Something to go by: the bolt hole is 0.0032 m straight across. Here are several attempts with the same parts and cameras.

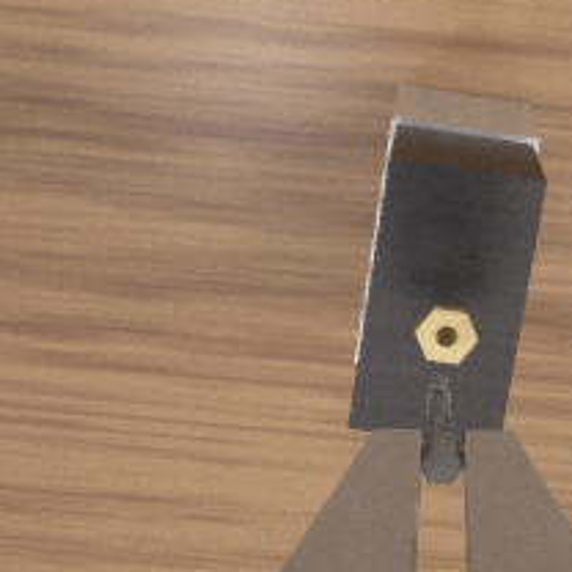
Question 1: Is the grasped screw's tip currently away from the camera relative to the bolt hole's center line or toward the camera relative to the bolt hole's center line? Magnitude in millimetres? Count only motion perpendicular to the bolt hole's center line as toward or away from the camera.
Away, 3.4 mm

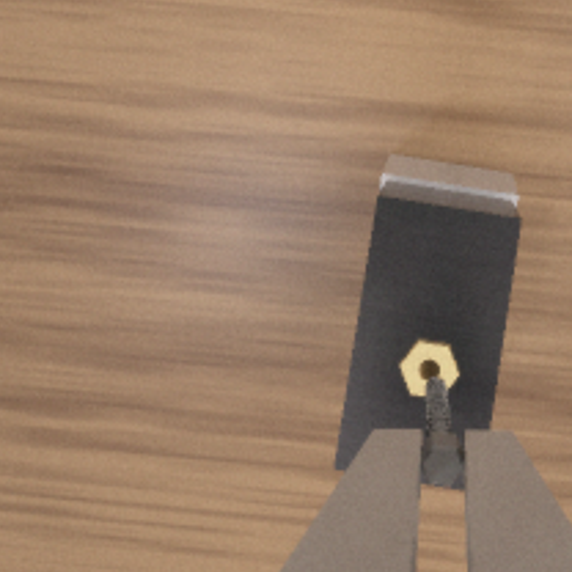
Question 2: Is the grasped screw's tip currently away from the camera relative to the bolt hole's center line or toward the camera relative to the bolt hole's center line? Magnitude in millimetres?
Toward, 2.2 mm

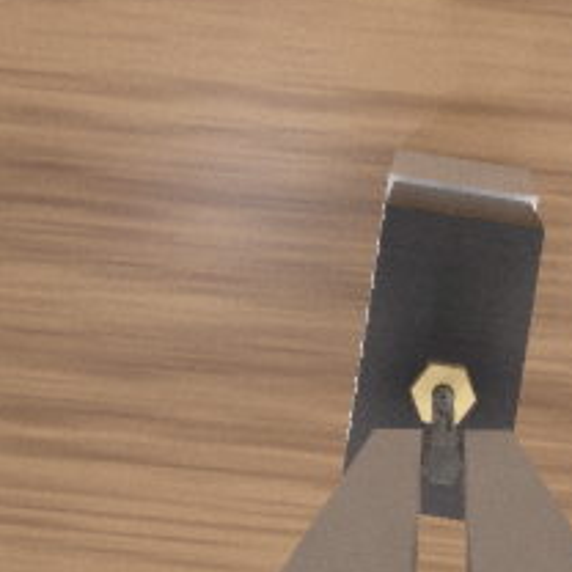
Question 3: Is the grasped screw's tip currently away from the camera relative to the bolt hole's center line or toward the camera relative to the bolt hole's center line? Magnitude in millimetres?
0.0 mm

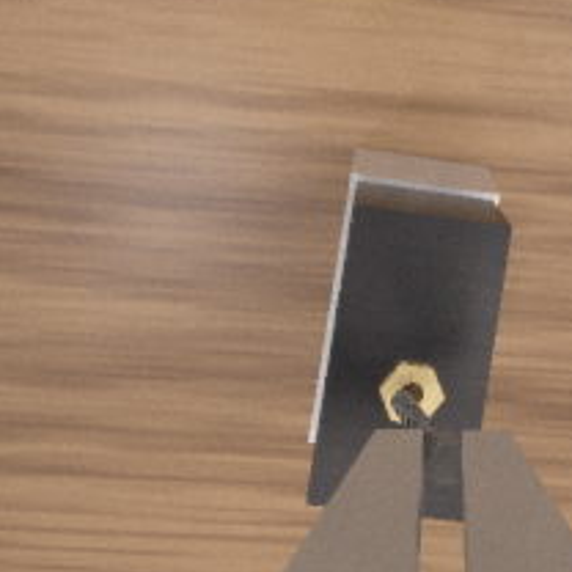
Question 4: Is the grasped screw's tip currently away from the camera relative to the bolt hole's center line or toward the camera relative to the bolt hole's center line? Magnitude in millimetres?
Toward, 0.3 mm

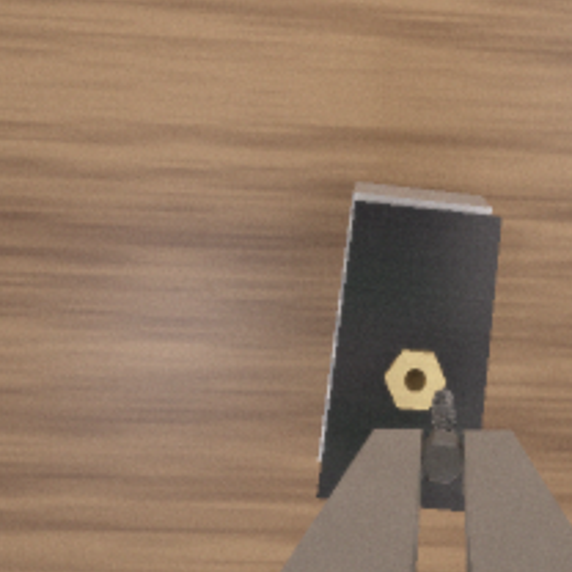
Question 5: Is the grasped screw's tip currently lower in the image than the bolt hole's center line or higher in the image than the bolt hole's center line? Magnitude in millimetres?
Lower, 0.8 mm

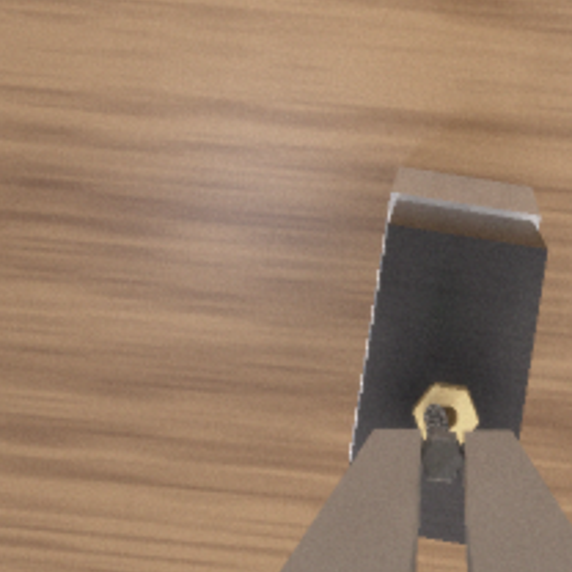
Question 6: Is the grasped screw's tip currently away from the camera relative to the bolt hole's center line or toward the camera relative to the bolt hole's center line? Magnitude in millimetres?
Toward, 0.6 mm

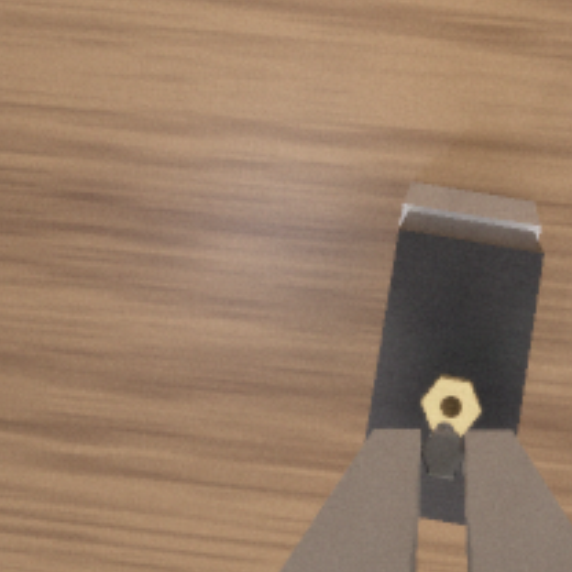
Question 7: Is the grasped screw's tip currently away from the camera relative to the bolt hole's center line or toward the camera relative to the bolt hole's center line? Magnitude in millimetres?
Toward, 1.0 mm
